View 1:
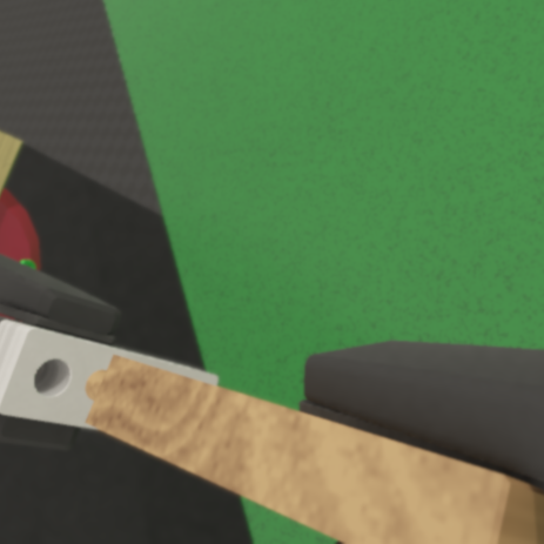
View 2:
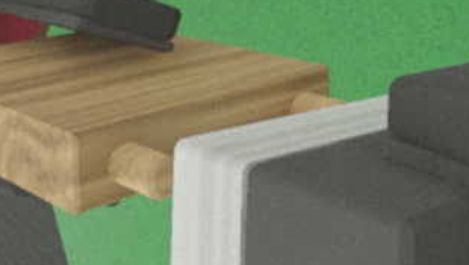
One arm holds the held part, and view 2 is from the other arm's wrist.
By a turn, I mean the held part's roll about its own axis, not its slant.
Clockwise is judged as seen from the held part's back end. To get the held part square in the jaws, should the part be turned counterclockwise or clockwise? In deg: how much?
23 degrees counterclockwise
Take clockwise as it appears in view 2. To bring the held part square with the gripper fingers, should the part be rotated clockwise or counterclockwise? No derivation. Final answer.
clockwise
